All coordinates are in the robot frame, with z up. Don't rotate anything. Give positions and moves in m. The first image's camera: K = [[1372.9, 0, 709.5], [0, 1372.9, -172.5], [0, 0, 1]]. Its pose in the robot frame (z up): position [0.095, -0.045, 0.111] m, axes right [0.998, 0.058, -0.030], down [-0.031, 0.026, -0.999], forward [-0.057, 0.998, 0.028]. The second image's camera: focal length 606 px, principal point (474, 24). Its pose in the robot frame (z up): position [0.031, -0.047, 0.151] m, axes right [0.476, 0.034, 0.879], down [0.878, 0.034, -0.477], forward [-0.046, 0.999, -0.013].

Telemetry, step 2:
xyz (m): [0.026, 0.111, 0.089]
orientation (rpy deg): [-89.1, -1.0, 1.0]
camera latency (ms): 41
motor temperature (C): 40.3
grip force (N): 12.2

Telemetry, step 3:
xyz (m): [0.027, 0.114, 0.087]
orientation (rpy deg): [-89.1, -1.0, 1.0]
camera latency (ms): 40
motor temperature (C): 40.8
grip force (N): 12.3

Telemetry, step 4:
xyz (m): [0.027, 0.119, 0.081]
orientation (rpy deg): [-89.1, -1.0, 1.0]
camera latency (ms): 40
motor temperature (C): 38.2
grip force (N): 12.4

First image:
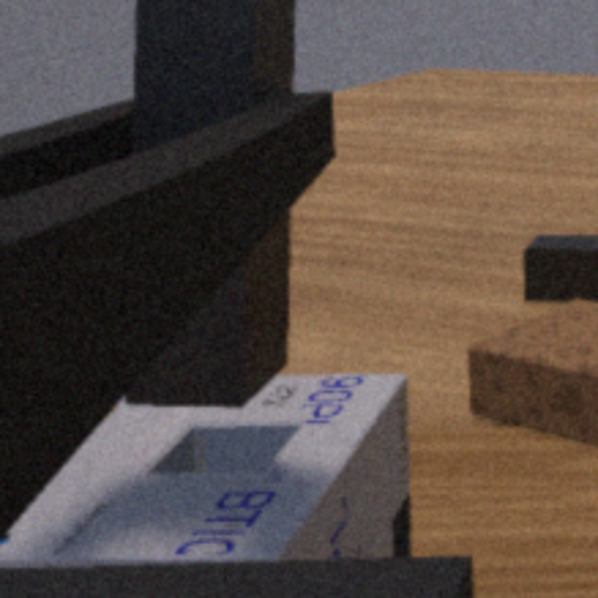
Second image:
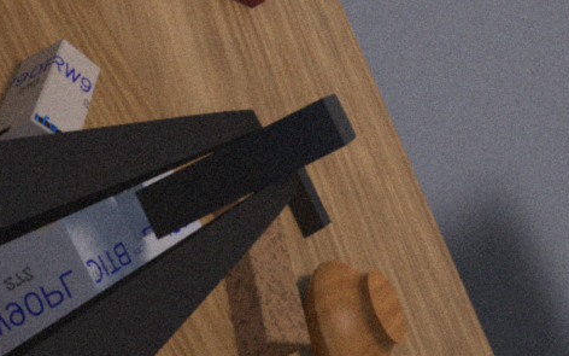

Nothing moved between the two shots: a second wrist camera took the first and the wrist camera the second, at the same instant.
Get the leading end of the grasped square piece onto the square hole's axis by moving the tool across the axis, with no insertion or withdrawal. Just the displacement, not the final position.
[-0.003, 0.010, 0.000]
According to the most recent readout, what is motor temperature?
38.2 C
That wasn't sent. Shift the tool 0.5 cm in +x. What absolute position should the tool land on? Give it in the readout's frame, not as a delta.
[0.032, 0.119, 0.081]
